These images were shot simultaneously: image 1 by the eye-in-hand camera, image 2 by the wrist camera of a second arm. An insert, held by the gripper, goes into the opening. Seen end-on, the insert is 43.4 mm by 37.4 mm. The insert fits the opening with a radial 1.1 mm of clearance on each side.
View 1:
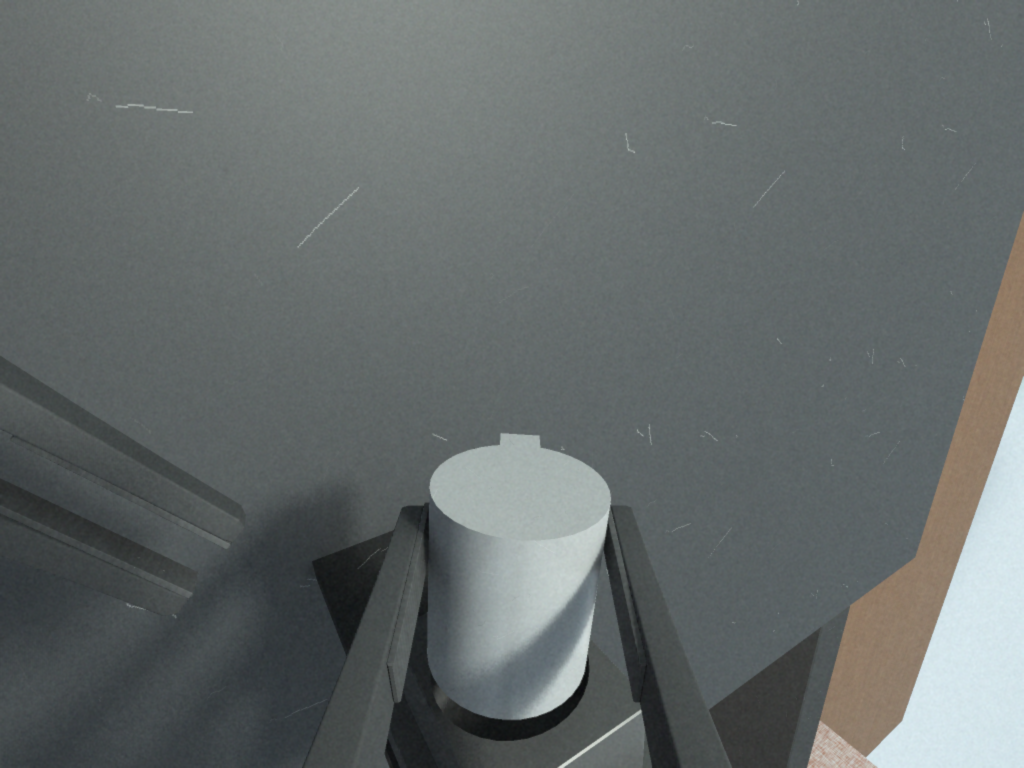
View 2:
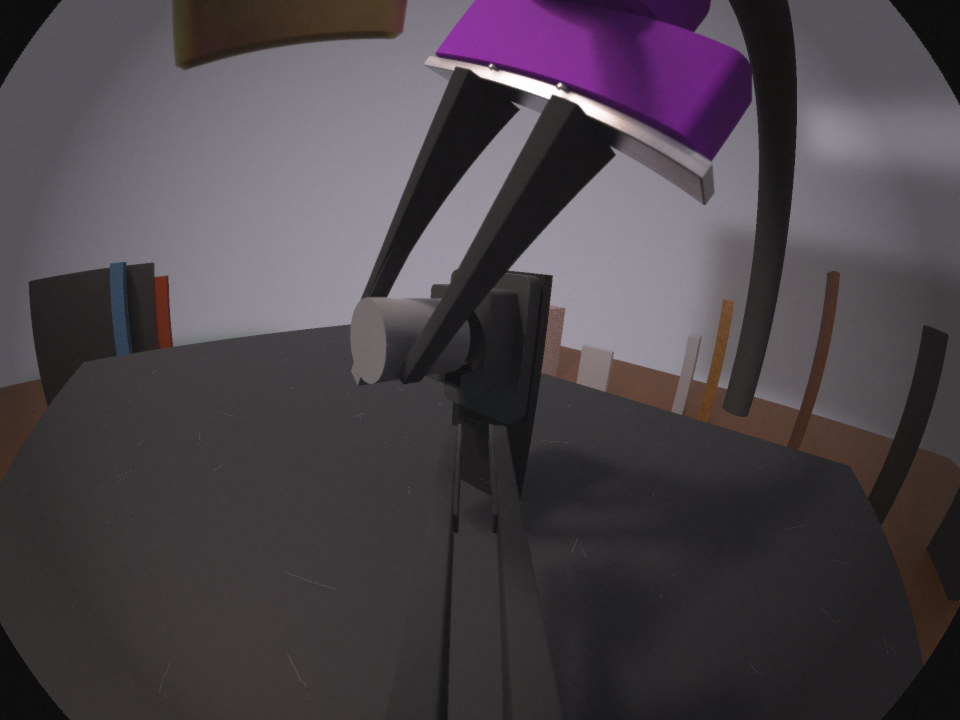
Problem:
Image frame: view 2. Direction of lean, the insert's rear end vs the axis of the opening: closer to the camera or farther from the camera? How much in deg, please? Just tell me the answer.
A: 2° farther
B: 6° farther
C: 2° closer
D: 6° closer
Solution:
B
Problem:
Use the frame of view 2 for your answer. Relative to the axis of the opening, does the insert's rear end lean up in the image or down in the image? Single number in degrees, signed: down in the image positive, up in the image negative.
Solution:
-4
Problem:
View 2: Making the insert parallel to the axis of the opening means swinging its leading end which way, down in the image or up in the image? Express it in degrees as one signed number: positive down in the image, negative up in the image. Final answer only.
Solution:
-4
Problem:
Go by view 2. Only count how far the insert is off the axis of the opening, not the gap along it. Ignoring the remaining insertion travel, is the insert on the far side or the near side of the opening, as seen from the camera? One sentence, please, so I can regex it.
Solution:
It is on the near side.
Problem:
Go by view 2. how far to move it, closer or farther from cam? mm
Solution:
farther, 2.7 mm
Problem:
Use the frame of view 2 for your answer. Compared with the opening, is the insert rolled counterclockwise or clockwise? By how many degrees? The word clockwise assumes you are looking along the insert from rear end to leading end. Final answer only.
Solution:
32° clockwise
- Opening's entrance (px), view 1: [509, 663]
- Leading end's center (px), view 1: [507, 646]
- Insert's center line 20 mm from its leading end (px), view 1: [512, 578]
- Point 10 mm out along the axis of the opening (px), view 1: [507, 633]
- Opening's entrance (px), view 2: [455, 338]
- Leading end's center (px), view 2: [445, 335]
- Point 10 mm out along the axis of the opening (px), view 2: [441, 340]
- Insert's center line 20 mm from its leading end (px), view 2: [412, 337]
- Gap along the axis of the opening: 9.5 mm
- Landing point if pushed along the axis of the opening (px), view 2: [458, 333]
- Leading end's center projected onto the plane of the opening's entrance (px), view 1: [509, 675]
